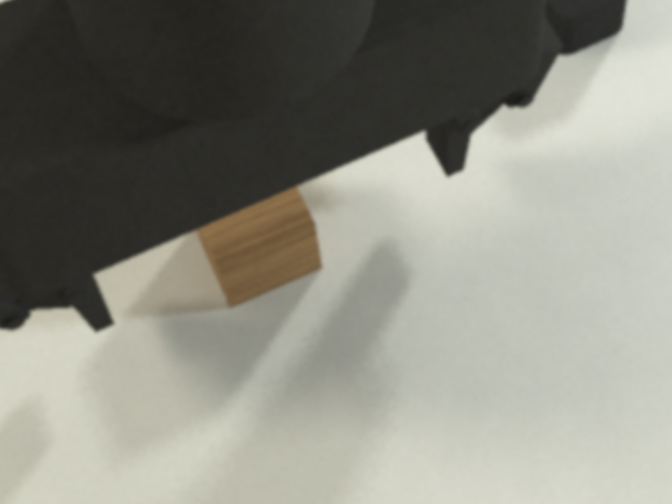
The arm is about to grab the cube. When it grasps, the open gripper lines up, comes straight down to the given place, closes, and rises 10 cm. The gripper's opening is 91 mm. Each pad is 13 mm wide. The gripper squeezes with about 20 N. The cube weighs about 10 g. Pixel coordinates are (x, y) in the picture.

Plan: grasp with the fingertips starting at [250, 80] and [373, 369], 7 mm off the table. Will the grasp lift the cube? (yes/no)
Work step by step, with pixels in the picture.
Way in: clear.
The fingers overlap it by 19 mm from their tips.
Width at the pads: 25 mm
Once gripped, the pads press on it head-on.
Weight: about 10 g
Center of mass: [252, 225], 12 mm horizontally from the middle of where it's gripped
The pads can hold that.
Answer: yes
